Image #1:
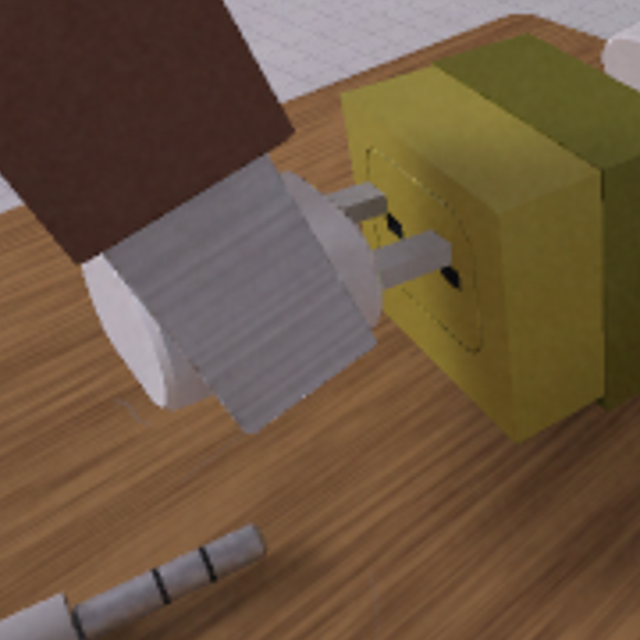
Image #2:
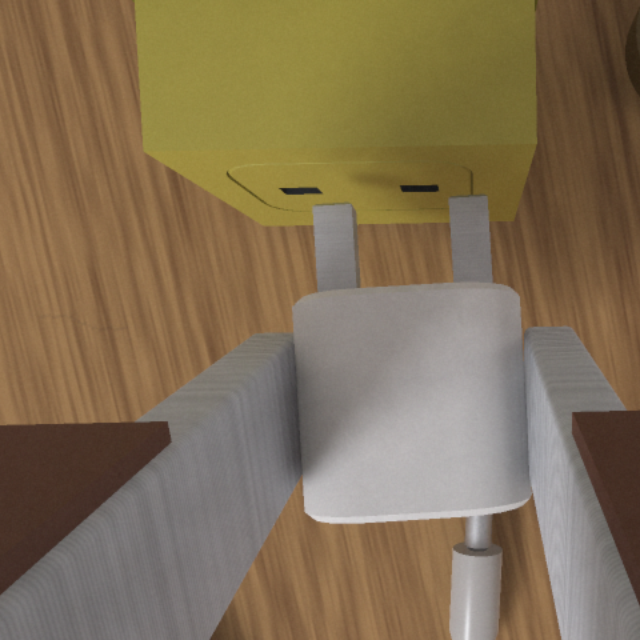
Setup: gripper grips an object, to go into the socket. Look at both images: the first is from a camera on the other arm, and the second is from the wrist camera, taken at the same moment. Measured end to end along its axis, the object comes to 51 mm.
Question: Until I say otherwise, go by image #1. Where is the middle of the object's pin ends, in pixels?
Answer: [410, 220]

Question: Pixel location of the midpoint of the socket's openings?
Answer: [421, 249]

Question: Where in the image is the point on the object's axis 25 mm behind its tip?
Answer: [280, 265]

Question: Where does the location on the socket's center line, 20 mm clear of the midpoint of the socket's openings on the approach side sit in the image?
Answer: [327, 288]

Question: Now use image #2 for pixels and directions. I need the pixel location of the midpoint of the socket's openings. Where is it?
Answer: [360, 189]

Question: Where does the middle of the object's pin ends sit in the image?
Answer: [401, 201]

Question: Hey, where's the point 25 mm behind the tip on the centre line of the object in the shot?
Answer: [410, 353]

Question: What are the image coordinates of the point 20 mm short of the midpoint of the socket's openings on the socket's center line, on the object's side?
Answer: [364, 298]

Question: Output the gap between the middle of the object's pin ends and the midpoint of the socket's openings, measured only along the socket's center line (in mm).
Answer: 6

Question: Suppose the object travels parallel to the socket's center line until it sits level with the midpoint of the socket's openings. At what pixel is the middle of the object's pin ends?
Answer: [400, 166]

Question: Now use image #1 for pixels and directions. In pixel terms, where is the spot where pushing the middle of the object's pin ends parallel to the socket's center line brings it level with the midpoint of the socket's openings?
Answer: [437, 209]

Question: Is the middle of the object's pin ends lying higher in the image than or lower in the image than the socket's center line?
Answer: higher

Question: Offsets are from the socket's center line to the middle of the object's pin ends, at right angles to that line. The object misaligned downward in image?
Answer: No

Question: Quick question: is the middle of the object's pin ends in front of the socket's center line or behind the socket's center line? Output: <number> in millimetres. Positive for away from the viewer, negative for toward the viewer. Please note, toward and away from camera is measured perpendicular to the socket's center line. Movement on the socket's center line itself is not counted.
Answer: -15

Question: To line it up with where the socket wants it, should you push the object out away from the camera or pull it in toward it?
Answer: Push out

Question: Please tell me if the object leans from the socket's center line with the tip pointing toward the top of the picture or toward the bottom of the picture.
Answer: down

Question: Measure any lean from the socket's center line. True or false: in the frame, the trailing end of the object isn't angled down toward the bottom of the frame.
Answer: True

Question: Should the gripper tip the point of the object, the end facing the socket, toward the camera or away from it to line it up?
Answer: Toward the camera

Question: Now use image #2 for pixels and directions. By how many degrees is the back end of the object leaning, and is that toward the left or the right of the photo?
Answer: 2°, toward the right.

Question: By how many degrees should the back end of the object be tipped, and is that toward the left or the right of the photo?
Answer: 2°, toward the left.

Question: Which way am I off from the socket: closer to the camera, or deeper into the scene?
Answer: Closer to the camera.

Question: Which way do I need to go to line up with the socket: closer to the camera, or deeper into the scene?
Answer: Deeper into the scene.
